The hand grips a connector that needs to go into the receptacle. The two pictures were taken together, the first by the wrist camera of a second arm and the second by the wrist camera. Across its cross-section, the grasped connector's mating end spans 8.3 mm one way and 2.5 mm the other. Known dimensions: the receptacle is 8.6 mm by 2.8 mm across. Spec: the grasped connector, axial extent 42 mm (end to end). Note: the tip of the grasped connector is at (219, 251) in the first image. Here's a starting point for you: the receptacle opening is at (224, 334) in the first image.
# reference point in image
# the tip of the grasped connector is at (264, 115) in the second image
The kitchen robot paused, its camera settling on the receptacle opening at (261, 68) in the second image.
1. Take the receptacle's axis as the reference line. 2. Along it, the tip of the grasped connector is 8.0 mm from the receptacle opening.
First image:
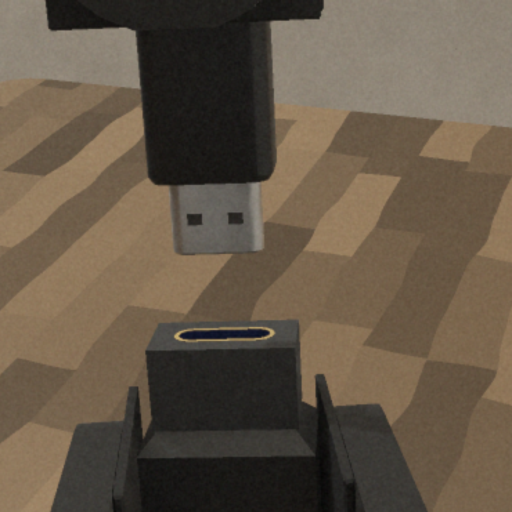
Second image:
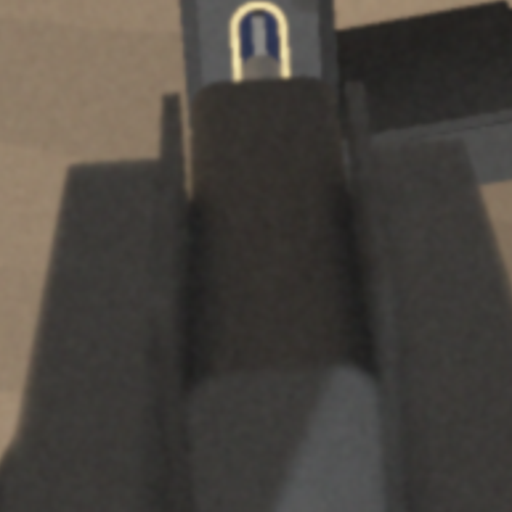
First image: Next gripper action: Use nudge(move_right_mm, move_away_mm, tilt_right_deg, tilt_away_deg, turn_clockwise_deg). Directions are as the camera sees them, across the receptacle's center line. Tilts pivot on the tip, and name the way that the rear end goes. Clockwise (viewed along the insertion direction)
nudge(0.0, 0.0, 0, 0, 0)
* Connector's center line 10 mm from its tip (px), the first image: (211, 141)
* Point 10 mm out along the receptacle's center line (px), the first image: (217, 230)
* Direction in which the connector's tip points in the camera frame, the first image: [0.05, 0.94, 0.33]
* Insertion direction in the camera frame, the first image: [0.05, 0.94, 0.33]
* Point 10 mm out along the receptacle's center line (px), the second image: (265, 127)
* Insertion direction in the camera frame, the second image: [-0.08, -0.34, 0.94]
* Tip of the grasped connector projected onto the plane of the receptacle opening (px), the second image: (261, 68)
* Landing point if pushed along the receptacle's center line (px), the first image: (224, 334)
